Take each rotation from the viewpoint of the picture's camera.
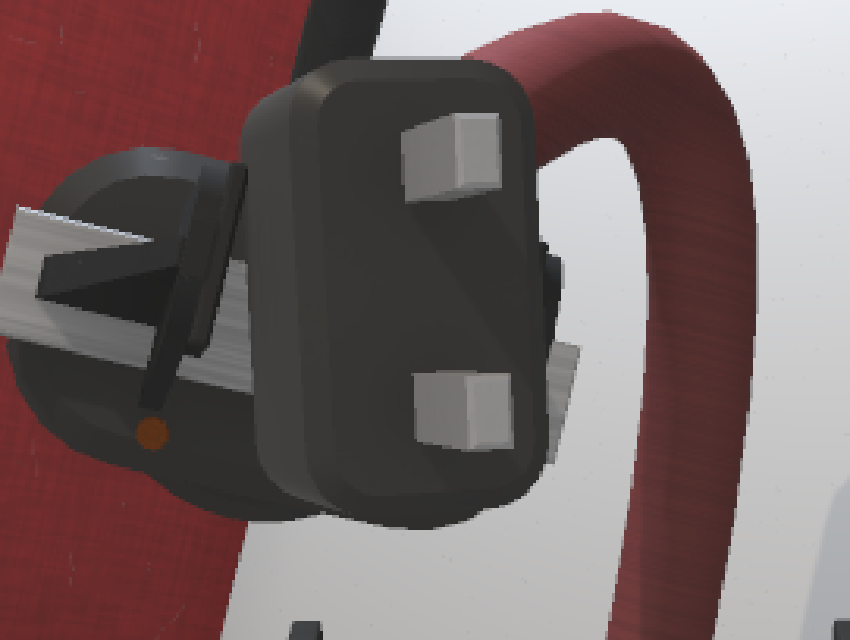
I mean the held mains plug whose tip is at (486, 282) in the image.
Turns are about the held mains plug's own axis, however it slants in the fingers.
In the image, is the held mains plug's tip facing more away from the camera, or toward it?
Toward
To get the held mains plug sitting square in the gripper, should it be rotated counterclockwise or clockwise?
Clockwise
